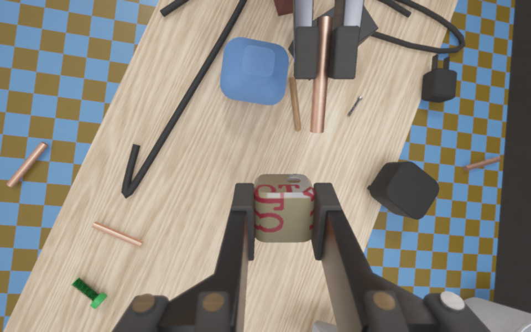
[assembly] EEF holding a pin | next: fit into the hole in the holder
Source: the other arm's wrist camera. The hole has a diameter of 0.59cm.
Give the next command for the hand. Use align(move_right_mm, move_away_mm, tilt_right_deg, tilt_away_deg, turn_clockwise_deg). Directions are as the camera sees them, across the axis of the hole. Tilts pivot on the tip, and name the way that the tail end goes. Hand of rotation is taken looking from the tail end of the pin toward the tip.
align(-8.4, -6.5, -1, 1, 0)
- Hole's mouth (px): (293, 179)
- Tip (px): (316, 131)
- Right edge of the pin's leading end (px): (323, 131)
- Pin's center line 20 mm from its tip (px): (320, 79)
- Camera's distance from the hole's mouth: 11.5 cm
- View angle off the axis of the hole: 67.5°
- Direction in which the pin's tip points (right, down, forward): [-0.01, 0.94, 0.35]
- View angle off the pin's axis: 76.4°
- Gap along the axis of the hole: 18.7 mm
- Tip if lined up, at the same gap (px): (295, 134)
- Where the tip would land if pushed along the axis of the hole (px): (314, 175)
